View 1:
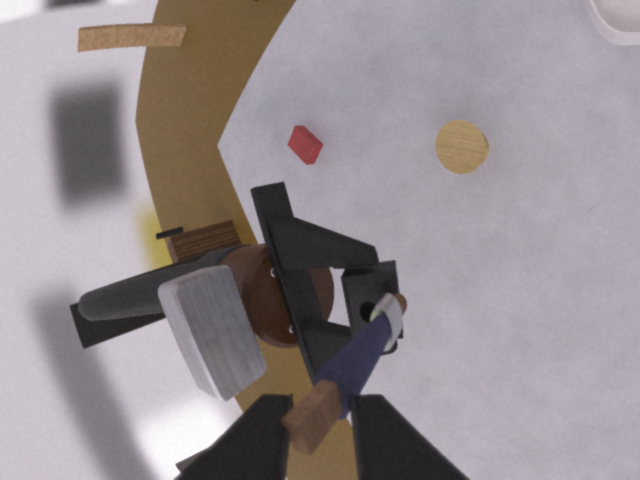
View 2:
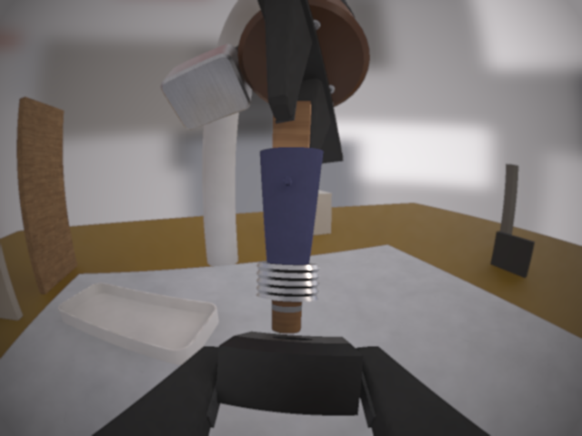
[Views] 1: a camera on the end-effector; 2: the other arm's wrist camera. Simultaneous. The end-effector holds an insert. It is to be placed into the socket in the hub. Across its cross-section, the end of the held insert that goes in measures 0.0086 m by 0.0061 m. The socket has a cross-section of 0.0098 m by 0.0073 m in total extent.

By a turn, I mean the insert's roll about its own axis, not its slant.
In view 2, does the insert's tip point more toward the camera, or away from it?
Away
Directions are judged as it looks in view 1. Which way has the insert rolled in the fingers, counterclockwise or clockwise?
Counterclockwise
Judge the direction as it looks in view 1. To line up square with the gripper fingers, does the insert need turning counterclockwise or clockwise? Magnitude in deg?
13° clockwise
